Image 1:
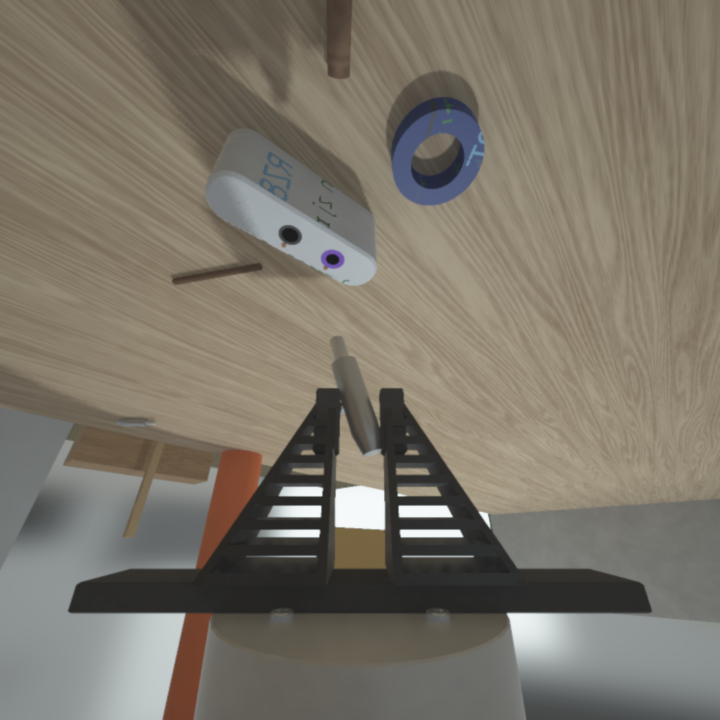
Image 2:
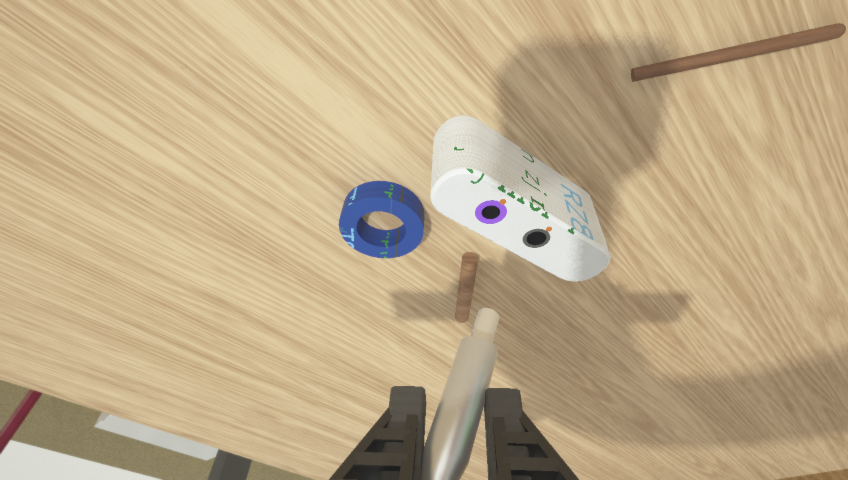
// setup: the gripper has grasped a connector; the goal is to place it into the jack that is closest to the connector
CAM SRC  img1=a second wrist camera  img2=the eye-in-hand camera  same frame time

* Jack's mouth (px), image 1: (332, 259)
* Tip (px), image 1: (335, 338)
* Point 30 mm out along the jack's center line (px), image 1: (329, 312)
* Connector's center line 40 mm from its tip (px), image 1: (368, 441)
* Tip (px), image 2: (489, 312)
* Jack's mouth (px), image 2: (490, 212)
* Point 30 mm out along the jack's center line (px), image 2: (497, 285)
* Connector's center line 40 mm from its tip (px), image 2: (440, 472)
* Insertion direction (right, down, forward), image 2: [0.05, -0.71, 0.70]
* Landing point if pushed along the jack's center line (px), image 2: (482, 207)
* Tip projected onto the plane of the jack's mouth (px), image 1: (339, 263)
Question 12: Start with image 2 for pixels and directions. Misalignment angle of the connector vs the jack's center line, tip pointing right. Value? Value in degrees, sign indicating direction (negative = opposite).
17
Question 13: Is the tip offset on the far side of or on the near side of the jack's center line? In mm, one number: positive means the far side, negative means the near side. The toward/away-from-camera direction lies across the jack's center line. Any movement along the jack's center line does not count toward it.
-2.3
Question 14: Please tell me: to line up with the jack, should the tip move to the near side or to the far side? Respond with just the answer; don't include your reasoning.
Far side
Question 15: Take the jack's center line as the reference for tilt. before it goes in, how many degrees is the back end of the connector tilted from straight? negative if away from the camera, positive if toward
+4°
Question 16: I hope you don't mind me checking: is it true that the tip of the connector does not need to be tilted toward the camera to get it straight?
No
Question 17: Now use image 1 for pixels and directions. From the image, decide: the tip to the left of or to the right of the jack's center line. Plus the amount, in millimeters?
Right, 3.1 mm
